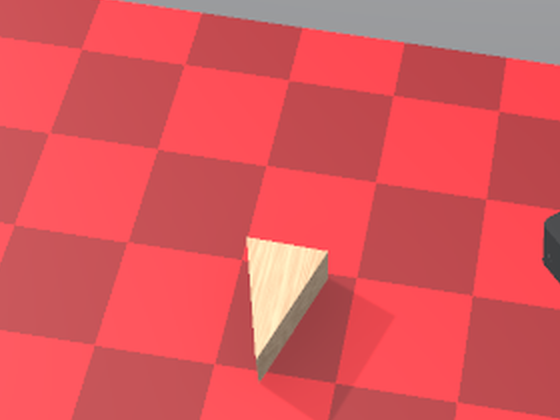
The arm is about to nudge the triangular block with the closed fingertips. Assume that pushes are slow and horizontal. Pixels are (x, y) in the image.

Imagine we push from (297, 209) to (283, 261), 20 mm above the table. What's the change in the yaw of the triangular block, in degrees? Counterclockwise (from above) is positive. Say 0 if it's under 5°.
0
